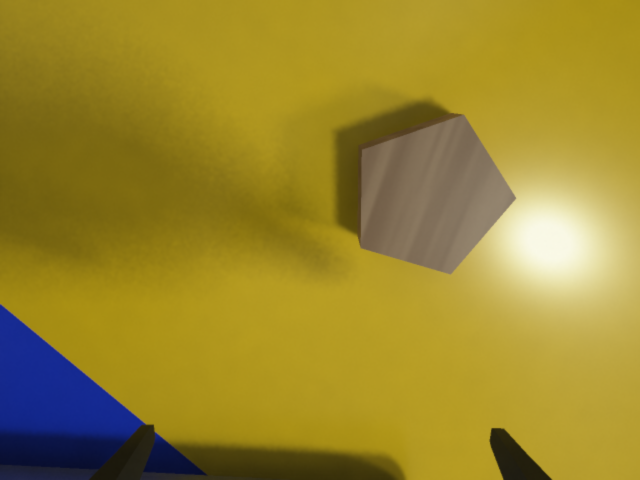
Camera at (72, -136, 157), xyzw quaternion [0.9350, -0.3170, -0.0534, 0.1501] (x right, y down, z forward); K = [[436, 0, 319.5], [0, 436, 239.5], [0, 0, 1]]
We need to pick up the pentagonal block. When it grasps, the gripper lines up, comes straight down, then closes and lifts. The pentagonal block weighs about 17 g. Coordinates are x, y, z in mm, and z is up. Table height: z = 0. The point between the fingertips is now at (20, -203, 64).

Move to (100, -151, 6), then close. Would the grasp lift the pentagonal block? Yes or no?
No
